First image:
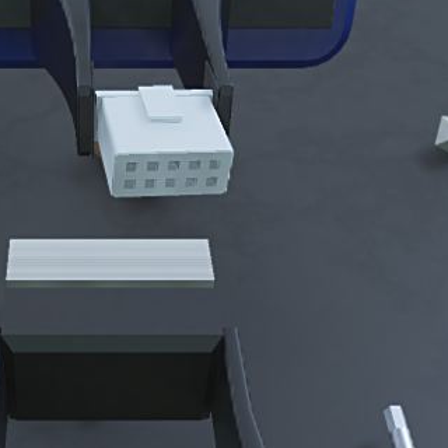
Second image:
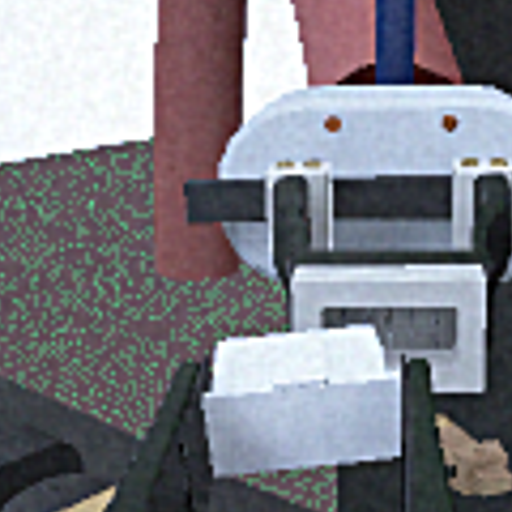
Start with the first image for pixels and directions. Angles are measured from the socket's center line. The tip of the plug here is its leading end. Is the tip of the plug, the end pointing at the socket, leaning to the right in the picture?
Yes
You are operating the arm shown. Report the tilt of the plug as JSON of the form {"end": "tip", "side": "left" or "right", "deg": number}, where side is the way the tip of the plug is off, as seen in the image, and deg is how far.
{"end": "tip", "side": "right", "deg": 7}
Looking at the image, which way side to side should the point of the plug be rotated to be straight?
Left
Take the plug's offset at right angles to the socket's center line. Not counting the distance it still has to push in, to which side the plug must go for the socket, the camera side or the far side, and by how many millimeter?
To the far side, 3.4 mm.
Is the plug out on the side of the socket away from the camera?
No
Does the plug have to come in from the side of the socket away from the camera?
No
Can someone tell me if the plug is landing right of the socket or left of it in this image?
It's landing right of it.
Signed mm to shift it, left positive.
13.7 mm
